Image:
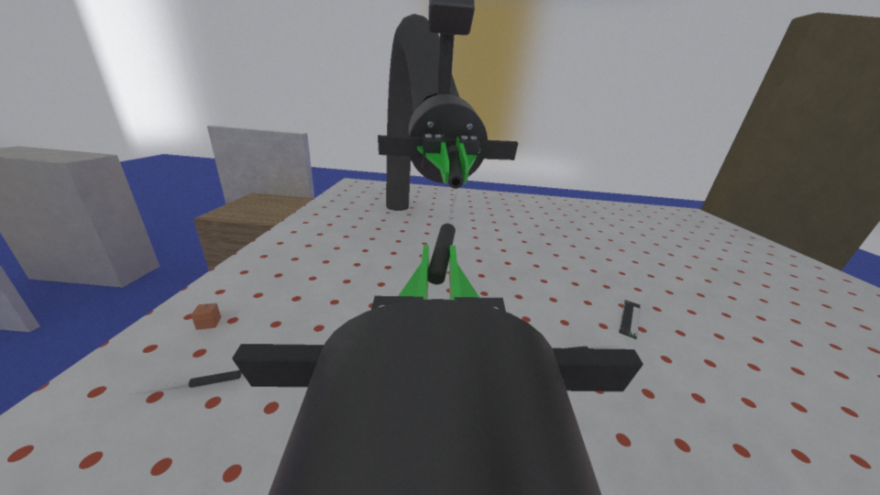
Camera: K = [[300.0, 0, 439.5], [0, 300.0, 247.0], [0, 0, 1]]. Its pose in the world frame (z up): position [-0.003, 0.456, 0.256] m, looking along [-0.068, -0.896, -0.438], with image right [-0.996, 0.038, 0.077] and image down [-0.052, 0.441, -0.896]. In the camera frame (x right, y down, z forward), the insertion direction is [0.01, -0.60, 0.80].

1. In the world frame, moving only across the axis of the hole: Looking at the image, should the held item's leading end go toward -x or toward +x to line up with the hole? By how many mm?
+x, 0.2 mm
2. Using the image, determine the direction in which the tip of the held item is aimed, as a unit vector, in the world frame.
[-0.18, -0.97, 0.18]
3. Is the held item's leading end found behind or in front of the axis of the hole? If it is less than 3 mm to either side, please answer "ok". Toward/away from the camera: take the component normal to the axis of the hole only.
ok
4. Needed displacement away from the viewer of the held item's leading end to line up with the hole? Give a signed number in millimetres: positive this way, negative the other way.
+1.2
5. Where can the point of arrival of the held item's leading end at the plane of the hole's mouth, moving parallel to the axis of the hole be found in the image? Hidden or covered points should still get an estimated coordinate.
[456, 180]
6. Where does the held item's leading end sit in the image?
[457, 192]
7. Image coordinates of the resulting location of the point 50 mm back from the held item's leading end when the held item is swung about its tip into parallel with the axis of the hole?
[461, 236]
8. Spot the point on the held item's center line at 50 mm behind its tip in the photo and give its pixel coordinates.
[446, 234]
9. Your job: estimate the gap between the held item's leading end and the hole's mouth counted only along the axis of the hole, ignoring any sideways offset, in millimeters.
19.2 mm
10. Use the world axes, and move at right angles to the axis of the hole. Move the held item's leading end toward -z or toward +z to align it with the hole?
-z
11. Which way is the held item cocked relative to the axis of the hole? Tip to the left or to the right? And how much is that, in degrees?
right, 9 deg
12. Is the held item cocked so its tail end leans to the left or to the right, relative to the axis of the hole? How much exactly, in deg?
left, 9 deg
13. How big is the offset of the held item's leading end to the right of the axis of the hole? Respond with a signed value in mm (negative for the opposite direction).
+0.4
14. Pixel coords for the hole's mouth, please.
[455, 182]
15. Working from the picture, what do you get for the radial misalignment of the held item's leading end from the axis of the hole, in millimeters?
1.2 mm
